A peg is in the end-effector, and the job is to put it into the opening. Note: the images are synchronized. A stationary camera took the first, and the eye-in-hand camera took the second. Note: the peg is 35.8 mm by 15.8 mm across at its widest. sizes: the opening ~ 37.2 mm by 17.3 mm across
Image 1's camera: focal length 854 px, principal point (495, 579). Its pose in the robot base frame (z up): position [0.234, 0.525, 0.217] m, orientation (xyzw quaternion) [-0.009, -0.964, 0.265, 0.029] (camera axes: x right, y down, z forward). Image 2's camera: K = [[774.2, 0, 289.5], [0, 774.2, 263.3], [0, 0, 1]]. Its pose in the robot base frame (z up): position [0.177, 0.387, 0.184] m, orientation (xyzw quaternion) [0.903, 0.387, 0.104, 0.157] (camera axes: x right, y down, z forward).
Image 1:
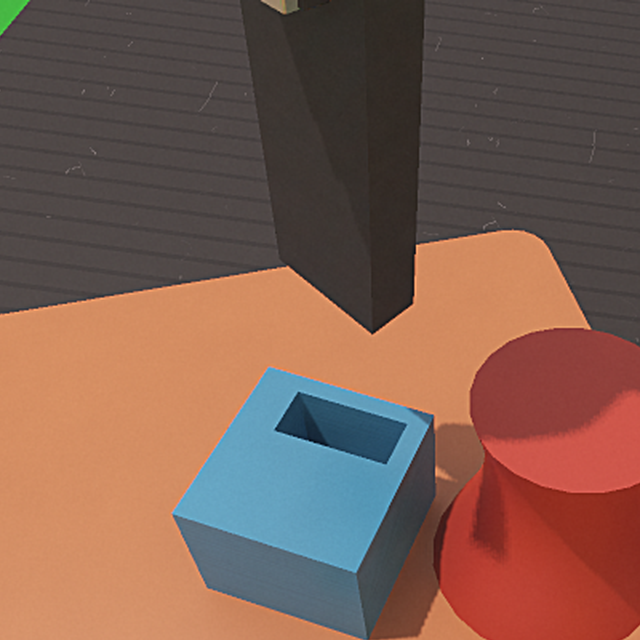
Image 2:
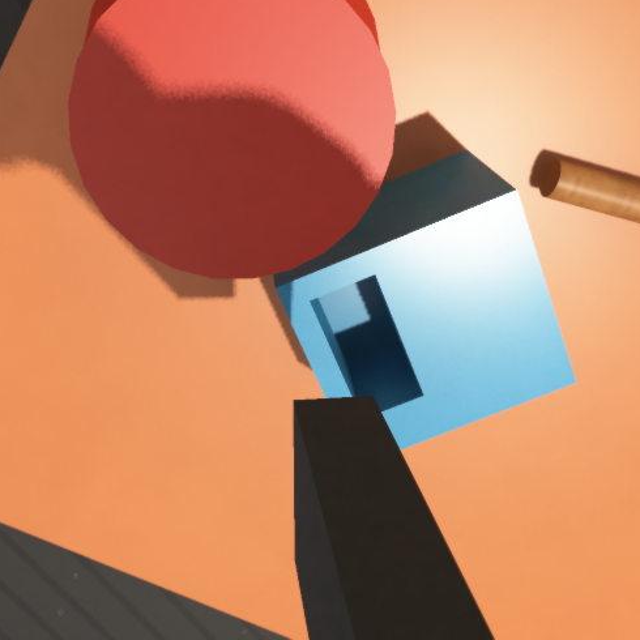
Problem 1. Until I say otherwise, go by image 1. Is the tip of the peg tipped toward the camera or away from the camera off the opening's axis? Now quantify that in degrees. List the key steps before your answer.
If it were straight, the peg would be seen about 50° from end-on
It's seen about 44° from end-on
Its tail end leans 50 - 44 = 6° toward the camera, so its tip points away from the camera
Final answer: away, 6°
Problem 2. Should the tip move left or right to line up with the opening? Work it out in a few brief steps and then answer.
Tip at (346, 281), opening at (341, 427)
Gap along the axis ≈ 43.6 mm
Pushed straight in, it lands at (360, 392)
Its miss has a component of 23.6 px right
Scale that way ≈ 3.22 px/mm
Offset = 23.6 / 3.22 = 7.3 mm
Final answer: left
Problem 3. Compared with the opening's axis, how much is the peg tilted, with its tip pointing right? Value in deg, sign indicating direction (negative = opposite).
-2
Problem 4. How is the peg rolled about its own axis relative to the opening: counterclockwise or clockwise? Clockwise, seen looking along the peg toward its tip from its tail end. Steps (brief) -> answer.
Across its tip, its midline runs from (325, 296) to (367, 266)
Matched to the opening, that would run from (334, 301) to (357, 261)
So it's rolled about 22° clockwise
Final answer: clockwise
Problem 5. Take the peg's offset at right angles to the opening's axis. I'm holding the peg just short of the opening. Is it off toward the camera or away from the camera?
It's off away from the camera.
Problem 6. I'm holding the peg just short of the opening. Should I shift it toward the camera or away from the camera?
I should shift it toward the camera.
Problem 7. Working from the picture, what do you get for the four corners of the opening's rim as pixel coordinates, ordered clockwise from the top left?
(298, 391), (407, 423), (386, 464), (273, 430)
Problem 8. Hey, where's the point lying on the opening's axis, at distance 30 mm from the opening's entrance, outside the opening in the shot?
(329, 355)
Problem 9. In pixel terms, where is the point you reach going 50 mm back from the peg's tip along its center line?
(336, 117)
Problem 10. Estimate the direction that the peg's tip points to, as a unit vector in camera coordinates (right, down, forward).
[-0.11, 0.41, 0.90]
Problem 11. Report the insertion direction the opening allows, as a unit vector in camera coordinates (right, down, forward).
[-0.05, 0.51, 0.86]
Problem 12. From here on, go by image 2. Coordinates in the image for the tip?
(332, 479)
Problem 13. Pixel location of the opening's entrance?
(368, 349)
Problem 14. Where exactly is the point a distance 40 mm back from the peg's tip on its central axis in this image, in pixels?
(374, 616)
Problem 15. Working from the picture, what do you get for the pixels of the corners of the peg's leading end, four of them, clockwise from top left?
(293, 399), (373, 395), (370, 554), (294, 559)
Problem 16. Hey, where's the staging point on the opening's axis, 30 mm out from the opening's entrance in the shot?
(390, 414)
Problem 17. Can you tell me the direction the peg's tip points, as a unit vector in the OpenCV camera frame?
[-0.11, -0.25, 0.96]
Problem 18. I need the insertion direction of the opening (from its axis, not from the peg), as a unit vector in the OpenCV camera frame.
[-0.07, -0.36, 0.93]
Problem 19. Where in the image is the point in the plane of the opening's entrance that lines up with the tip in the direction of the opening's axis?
(312, 372)
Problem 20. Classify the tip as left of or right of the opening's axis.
left
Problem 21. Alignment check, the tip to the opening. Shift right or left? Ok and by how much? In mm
right, 15.2 mm
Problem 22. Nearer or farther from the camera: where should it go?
nearer
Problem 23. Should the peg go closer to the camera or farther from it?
Closer
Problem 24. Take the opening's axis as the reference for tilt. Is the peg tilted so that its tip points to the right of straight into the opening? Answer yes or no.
no
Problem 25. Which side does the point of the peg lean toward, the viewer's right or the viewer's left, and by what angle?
The viewer's left, 4°
